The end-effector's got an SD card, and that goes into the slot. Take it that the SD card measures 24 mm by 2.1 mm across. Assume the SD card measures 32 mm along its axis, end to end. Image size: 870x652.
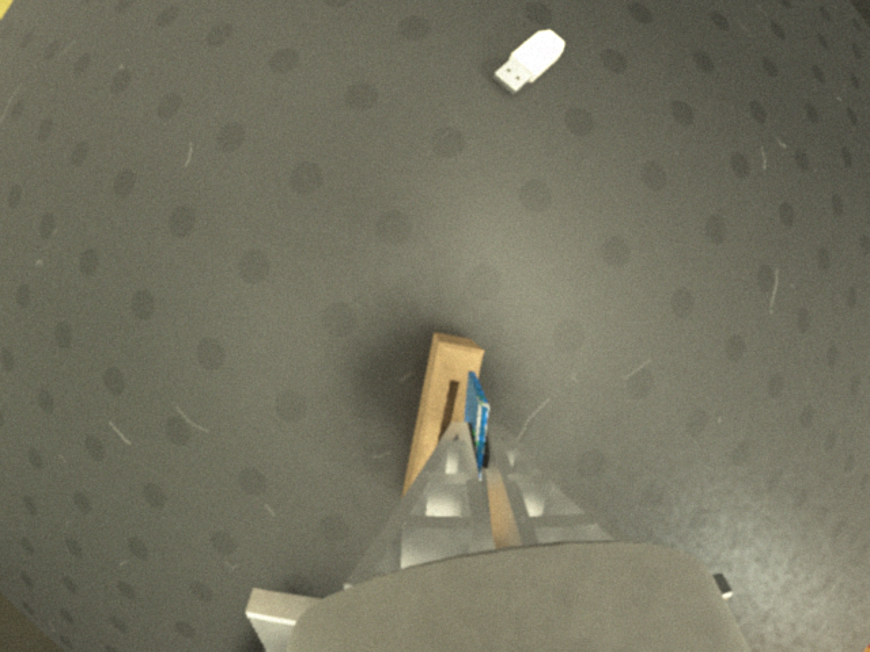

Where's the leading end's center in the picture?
(468, 405)

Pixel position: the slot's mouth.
(447, 416)

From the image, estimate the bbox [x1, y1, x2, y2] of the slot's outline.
[435, 380, 460, 451]

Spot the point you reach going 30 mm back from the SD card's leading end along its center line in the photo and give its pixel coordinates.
(479, 444)

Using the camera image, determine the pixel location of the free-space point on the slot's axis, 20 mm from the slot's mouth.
(453, 435)

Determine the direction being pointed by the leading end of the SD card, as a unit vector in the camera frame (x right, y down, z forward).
[-0.03, -0.17, 0.98]

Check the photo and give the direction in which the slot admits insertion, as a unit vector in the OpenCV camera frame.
[-0.05, -0.08, 1.00]

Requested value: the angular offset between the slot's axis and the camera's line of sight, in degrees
17.1°

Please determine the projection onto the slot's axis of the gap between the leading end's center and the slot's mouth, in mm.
2 mm

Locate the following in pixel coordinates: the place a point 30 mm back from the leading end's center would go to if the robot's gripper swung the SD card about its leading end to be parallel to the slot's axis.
(482, 434)

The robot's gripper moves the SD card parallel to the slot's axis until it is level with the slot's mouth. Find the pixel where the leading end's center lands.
(467, 403)

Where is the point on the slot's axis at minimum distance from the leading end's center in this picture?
(448, 418)

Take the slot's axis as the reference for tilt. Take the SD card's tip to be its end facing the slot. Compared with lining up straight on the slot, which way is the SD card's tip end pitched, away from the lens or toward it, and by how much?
Toward the lens, 5.0°

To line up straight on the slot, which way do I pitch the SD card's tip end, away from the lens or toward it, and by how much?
Away from the lens, 5.0°

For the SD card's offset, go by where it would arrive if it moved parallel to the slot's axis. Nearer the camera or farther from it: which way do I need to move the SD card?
Farther from it.

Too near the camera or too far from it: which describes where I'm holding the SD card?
Too near the camera.

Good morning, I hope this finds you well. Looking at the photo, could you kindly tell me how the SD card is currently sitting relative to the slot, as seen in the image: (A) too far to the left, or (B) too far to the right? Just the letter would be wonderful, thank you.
B

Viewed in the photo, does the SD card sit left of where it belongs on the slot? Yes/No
No

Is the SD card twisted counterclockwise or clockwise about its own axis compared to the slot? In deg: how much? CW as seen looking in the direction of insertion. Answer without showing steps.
counterclockwise, 7.8°

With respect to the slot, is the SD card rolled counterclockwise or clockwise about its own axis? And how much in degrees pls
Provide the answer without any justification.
counterclockwise, 7.8°

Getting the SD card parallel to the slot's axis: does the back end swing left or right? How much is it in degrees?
right, 3.0°

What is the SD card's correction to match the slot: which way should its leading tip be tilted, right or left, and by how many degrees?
Left, 3.0 degrees

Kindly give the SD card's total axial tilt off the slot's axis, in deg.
5.8°
